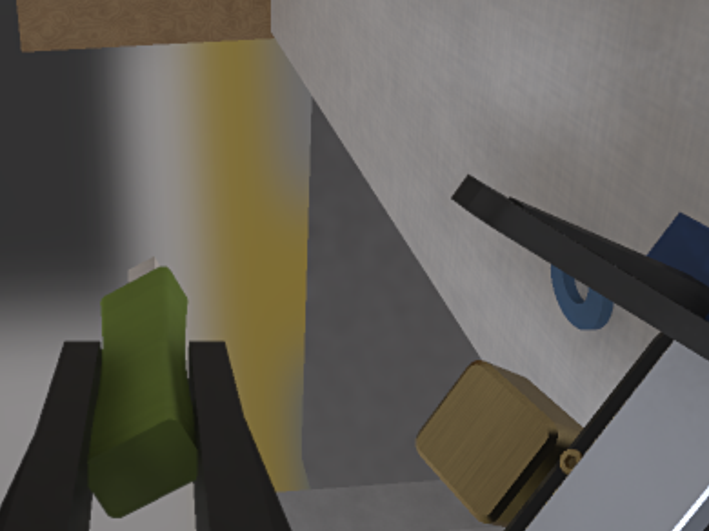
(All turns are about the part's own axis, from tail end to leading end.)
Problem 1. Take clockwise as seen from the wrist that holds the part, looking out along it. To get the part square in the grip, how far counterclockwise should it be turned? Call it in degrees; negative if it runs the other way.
-30
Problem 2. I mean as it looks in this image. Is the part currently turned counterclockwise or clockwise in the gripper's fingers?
counterclockwise
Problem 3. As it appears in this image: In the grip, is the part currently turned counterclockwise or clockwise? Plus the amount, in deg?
counterclockwise, 30 degrees
